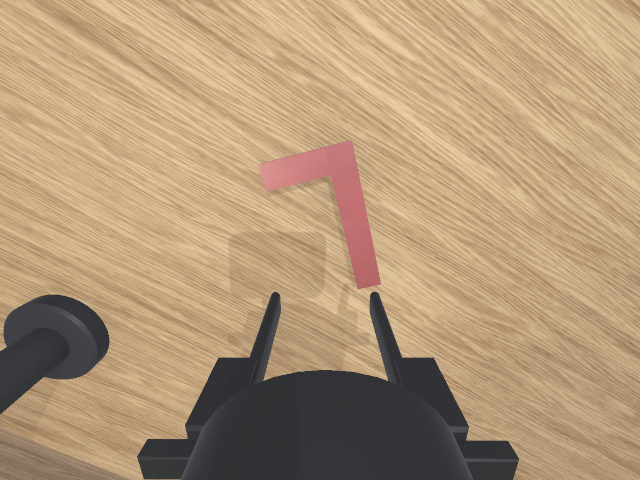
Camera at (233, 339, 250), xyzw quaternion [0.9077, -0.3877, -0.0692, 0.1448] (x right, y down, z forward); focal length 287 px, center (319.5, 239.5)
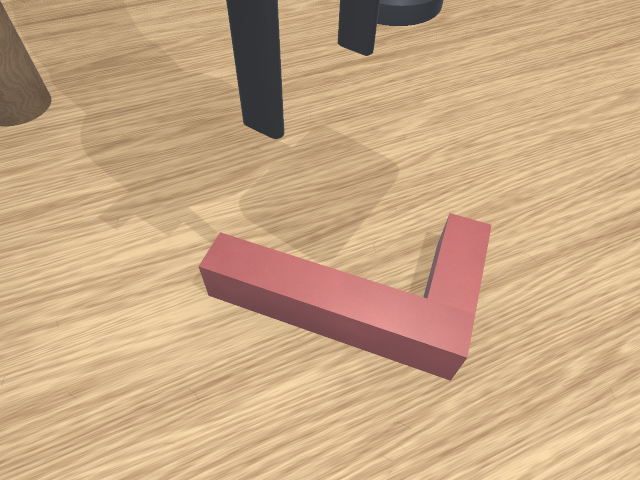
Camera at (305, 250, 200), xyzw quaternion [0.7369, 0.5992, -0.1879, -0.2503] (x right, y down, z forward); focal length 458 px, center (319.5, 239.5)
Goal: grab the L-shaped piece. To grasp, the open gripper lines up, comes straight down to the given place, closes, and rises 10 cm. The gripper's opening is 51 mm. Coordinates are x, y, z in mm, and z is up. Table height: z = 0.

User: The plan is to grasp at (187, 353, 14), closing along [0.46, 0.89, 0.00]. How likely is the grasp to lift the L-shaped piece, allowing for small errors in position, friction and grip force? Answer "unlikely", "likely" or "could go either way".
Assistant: likely
